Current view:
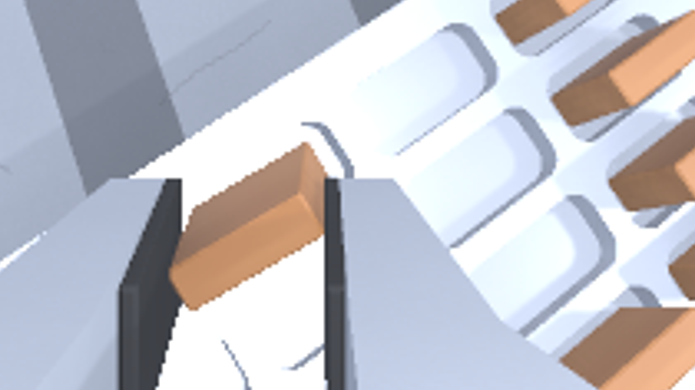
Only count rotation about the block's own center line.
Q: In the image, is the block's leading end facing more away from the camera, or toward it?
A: away

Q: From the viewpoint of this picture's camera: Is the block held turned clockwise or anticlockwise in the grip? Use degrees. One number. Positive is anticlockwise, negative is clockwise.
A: 31

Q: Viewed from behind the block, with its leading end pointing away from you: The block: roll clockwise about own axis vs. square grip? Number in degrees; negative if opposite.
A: -31

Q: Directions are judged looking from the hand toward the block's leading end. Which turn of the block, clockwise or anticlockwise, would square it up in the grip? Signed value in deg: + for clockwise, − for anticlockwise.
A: 31

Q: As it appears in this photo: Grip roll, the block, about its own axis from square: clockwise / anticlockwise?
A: anticlockwise
